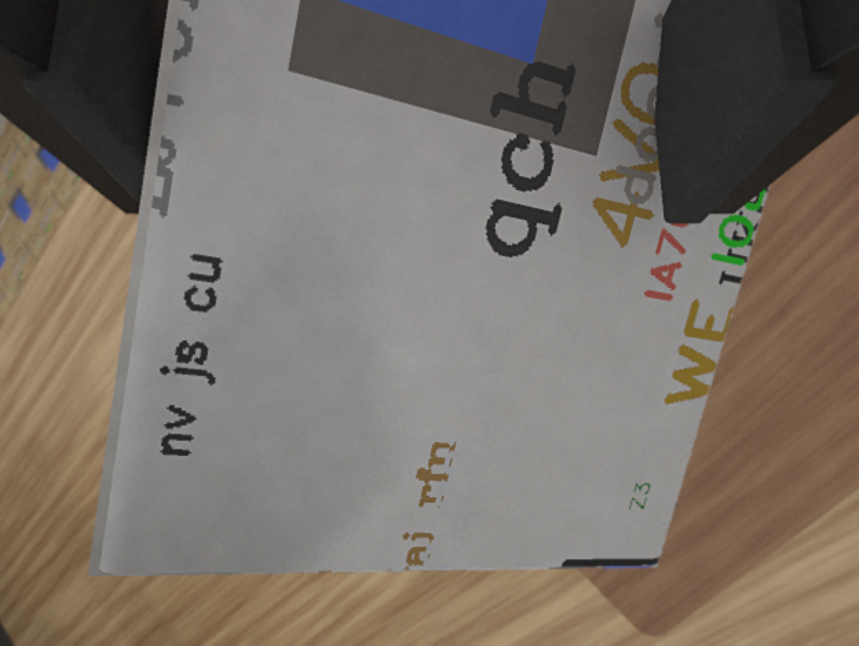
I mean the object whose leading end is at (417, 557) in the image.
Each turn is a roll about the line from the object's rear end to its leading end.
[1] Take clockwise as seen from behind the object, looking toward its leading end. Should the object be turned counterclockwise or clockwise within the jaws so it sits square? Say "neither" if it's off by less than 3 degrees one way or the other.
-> clockwise
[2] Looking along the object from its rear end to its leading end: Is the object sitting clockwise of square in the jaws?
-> no
